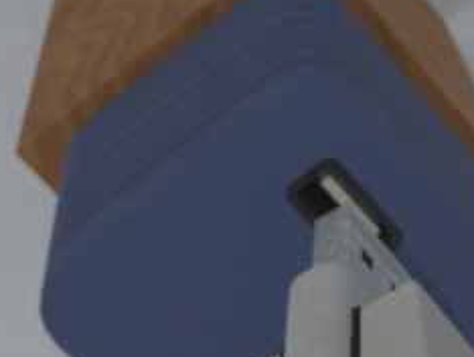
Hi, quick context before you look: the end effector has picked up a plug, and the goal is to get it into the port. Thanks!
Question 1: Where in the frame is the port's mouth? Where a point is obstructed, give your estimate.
[345, 216]

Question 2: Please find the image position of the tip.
[363, 249]

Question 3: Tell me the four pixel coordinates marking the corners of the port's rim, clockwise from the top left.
[293, 192], [329, 164], [396, 239], [360, 266]

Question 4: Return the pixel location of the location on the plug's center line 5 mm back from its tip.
[363, 282]

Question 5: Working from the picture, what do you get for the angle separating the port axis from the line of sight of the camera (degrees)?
33

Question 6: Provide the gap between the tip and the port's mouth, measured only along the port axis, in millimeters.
11

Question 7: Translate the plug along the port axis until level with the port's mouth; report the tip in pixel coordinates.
[349, 191]

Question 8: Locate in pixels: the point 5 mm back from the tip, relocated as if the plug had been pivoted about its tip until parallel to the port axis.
[369, 277]

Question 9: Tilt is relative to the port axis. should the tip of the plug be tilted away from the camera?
yes

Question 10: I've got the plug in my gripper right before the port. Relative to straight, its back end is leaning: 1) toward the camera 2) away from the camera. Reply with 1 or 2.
2

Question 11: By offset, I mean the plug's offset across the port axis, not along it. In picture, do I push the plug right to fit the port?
No

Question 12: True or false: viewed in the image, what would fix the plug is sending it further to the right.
False

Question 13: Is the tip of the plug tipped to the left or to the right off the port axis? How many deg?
9° right

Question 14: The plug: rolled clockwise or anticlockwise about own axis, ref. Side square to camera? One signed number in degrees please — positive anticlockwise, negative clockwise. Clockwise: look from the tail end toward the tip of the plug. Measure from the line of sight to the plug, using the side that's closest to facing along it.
35

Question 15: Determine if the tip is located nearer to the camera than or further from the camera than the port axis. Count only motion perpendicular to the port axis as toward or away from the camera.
nearer

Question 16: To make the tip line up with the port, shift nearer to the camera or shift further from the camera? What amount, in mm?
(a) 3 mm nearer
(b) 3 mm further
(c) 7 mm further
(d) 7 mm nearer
b

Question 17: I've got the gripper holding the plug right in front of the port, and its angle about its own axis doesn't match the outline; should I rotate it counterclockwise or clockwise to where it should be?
Rotate it 2° counterclockwise.
